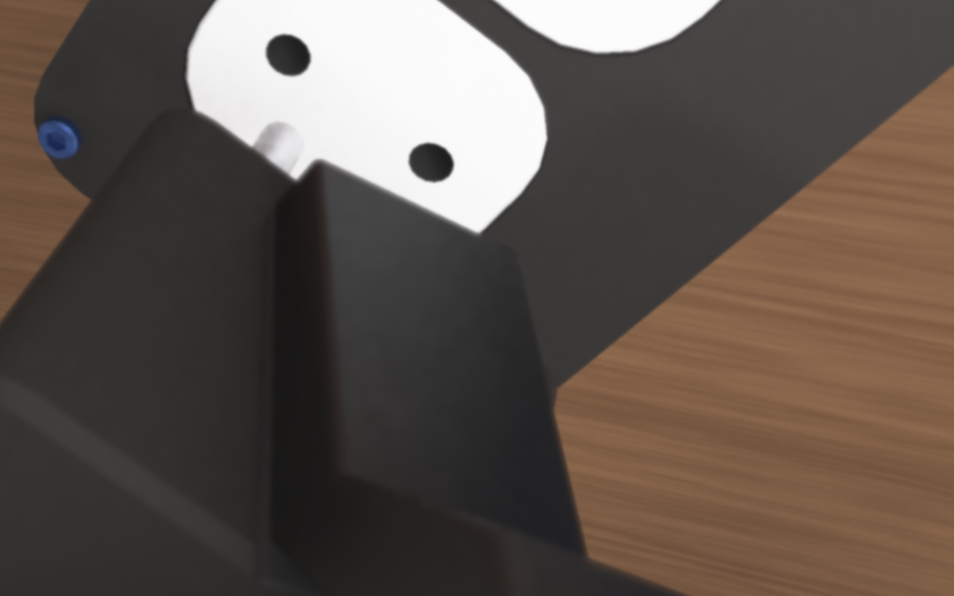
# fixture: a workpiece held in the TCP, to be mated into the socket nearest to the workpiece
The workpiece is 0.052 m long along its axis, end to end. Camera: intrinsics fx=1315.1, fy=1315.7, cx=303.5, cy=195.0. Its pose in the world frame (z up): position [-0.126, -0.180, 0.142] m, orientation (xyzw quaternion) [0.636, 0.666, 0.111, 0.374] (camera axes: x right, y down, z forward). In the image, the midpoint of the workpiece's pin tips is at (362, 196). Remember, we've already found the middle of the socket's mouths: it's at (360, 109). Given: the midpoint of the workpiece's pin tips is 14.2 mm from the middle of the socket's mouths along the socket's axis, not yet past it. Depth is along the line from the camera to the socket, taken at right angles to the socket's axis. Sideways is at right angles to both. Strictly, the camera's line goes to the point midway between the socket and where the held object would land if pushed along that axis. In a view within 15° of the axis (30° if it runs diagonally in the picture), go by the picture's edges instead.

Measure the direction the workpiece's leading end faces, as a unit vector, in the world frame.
[0.11, -0.08, -0.99]
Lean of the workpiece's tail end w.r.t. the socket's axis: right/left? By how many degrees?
0°
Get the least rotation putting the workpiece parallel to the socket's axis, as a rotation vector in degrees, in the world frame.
[-1, -2, 0]
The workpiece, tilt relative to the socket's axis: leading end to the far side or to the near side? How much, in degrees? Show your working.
Leading end at (362, 196)
30 mm back along its center line: (267, 405)
If it were straight, that would be at (273, 398)
The difference has a component of 8.7 px to the far side
At about 9.11 px/mm, that's 8.7 / 9.11 = 1.0 mm
Its tail end leans asin(1.0 / 30) = 2° that way, so its leading end points to the near side
=> Near side, 2°
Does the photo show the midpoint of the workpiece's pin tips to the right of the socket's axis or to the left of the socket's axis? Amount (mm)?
Right, 4.0 mm
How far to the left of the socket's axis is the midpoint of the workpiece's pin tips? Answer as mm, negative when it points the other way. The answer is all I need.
-4.0
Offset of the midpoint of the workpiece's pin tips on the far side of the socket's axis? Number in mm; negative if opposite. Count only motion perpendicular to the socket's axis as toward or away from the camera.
0.0
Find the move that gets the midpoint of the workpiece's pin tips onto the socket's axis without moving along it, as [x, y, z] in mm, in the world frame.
[-1.6, -3.6, 0.2]
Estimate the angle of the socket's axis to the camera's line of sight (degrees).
32°
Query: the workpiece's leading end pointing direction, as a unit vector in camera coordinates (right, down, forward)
[0.29, -0.55, 0.79]
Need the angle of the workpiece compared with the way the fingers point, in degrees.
19°
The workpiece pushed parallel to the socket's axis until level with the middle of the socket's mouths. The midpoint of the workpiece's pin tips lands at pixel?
(394, 125)
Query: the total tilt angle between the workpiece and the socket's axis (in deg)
2°
